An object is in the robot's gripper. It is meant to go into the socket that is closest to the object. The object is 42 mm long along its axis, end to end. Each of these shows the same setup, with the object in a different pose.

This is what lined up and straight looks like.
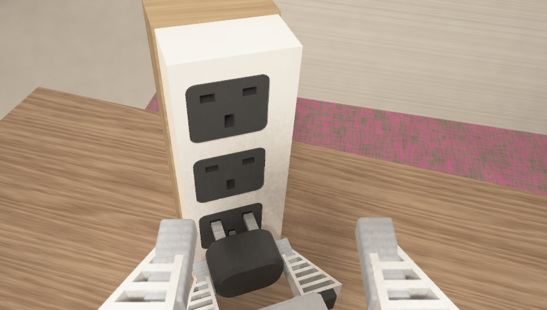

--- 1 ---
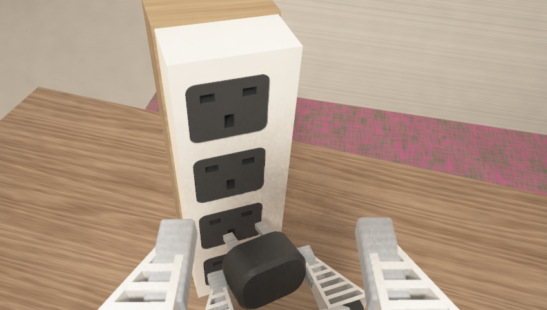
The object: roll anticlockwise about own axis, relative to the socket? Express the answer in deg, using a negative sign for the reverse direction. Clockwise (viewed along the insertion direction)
0

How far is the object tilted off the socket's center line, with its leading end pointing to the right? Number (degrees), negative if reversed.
-10

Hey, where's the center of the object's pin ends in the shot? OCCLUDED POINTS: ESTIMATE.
(244, 241)

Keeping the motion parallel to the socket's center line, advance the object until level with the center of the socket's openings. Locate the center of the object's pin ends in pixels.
(237, 221)

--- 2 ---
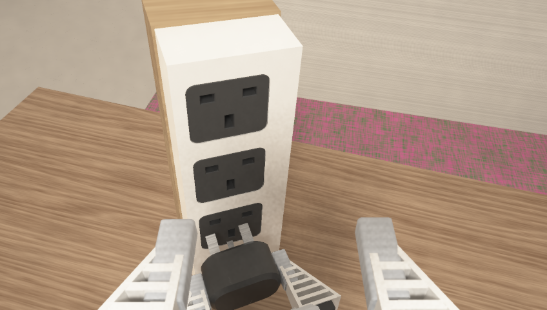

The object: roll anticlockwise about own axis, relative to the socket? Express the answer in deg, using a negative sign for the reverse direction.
+8

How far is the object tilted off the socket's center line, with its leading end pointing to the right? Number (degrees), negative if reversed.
+1

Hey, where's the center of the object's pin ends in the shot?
(228, 237)

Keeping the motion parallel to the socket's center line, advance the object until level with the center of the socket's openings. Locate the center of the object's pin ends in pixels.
(225, 228)

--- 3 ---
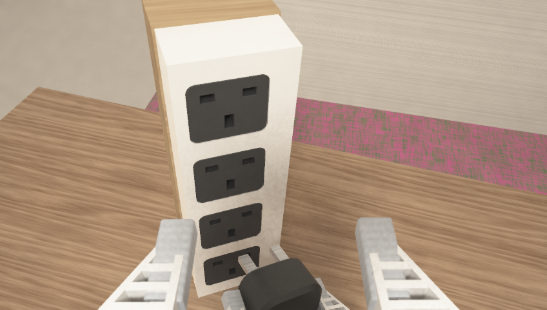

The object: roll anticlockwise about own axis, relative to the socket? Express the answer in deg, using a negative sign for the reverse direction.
-9

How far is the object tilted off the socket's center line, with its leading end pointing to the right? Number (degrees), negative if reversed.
-11

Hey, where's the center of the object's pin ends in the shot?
(256, 262)

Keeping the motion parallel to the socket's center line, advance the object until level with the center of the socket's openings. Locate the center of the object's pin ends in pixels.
(242, 224)

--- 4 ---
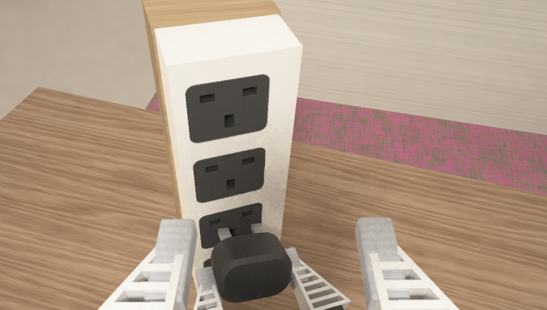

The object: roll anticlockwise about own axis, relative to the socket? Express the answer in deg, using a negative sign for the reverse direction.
-7

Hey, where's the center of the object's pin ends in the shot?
(239, 240)

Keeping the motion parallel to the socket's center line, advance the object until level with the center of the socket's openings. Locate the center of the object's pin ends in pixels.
(234, 226)

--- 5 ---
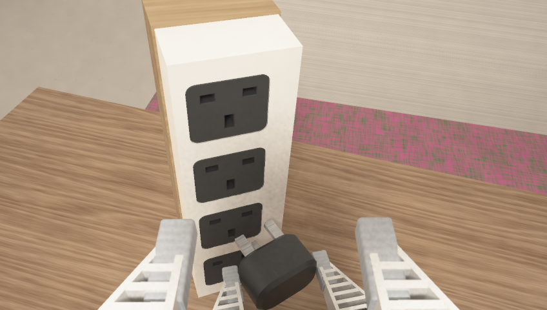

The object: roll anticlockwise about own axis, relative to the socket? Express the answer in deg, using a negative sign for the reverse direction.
+2

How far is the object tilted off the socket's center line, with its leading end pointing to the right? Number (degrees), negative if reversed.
-13

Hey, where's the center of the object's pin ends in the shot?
(253, 238)

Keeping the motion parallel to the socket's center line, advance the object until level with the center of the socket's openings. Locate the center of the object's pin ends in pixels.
(247, 222)

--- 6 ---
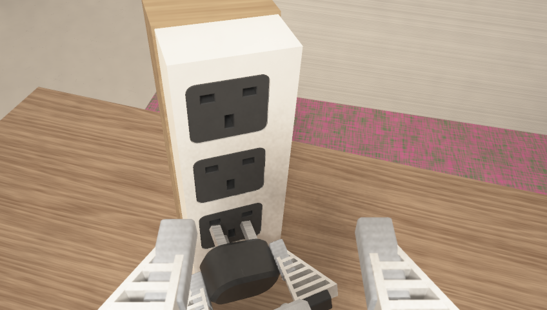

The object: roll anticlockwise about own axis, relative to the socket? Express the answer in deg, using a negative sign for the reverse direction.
-18

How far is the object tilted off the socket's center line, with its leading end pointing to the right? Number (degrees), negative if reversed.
-1

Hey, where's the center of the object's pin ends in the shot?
(225, 232)

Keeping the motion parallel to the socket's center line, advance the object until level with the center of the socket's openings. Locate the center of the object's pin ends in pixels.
(223, 227)

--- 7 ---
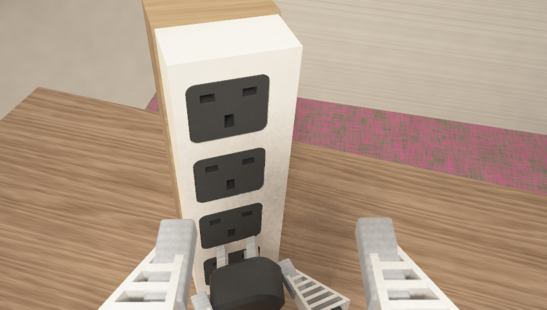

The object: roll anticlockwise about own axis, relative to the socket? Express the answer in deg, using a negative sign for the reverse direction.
+32

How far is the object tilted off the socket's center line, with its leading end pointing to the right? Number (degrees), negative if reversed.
+15

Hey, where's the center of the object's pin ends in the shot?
(243, 247)

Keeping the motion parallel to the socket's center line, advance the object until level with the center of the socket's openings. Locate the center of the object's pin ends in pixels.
(236, 228)
